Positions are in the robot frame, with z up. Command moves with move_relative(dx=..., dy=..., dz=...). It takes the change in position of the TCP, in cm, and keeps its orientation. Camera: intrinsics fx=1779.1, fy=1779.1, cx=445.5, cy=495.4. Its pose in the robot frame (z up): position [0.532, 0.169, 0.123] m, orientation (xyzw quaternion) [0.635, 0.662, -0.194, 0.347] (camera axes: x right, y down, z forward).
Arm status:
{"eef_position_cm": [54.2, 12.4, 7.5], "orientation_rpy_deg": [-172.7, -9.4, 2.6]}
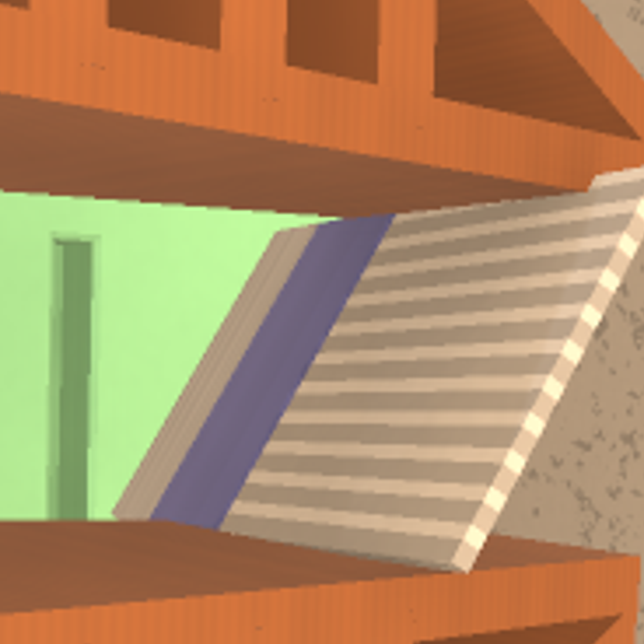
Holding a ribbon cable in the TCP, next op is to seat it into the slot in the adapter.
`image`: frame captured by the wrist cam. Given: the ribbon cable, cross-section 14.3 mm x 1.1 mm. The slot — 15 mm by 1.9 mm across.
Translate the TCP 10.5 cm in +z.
move_relative(dx=0.0, dy=0.0, dz=10.5)
